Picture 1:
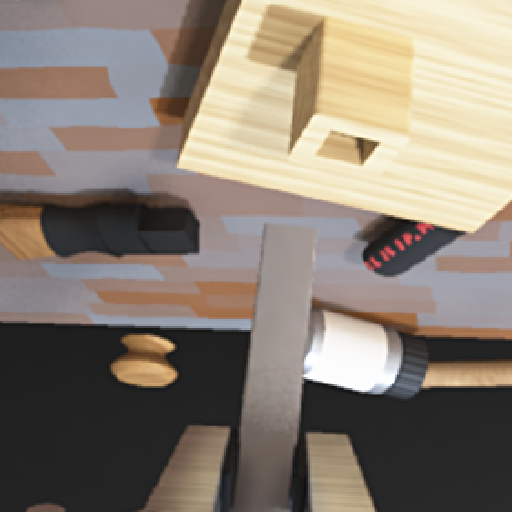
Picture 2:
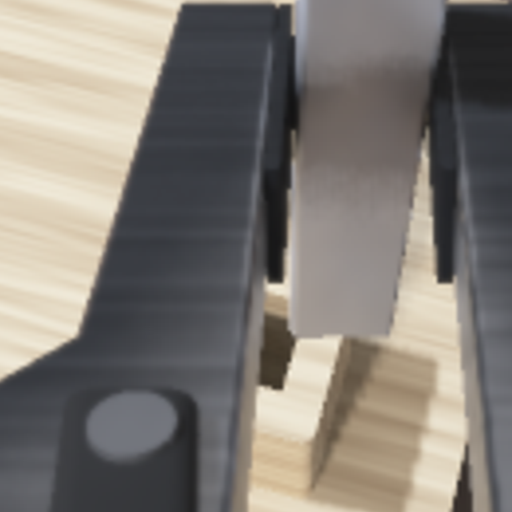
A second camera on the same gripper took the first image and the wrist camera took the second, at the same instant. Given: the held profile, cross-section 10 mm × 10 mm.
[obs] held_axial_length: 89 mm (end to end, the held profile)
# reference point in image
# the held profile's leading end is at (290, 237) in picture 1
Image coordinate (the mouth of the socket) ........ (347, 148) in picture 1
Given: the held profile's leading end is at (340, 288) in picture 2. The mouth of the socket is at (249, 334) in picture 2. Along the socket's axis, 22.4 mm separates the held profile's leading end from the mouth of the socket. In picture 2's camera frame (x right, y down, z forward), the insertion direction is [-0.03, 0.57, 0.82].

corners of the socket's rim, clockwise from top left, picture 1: (331, 130), (381, 142), (362, 166), (314, 155)
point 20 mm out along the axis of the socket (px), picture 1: (340, 237)
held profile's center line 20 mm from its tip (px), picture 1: (279, 335)
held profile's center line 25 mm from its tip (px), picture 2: (350, 181)
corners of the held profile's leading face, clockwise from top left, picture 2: (290, 241), (388, 241), (392, 337), (290, 337)
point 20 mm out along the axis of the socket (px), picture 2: (245, 265)
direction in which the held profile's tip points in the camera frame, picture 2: [-0.04, 0.58, 0.82]
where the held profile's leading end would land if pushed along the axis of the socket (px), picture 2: (335, 364)
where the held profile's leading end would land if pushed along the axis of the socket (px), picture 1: (300, 135)
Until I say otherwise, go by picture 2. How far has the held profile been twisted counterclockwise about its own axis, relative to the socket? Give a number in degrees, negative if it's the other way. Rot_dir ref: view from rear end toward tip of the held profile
+16
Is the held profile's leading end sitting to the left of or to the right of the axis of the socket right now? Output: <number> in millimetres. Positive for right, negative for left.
+10
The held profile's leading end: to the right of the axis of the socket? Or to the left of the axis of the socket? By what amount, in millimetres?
right, 10 mm
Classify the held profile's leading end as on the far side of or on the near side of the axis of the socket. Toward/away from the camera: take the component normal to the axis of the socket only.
near side
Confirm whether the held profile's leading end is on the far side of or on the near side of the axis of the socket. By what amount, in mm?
near side, 3 mm
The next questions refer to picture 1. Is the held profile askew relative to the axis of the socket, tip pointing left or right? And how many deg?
right, 1°
